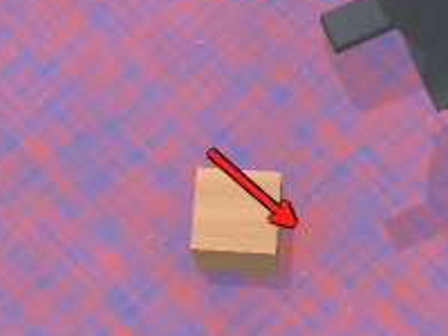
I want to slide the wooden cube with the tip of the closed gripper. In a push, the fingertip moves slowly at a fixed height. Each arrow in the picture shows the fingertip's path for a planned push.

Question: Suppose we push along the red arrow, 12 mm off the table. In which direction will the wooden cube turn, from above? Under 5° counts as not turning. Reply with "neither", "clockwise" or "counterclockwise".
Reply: clockwise
